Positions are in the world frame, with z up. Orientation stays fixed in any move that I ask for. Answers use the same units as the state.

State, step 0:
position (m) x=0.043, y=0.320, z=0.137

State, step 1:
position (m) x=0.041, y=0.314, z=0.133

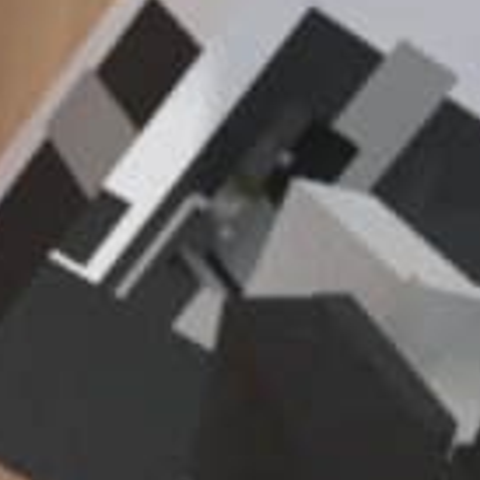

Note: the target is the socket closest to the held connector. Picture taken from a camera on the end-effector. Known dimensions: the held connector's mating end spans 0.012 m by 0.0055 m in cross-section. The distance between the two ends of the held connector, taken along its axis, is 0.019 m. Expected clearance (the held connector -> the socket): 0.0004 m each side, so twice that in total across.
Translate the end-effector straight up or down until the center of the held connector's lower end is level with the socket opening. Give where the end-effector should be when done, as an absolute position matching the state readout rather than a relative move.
x=0.041, y=0.314, z=0.127

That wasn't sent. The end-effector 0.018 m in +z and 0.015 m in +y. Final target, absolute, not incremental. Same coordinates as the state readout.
x=0.041, y=0.329, z=0.151
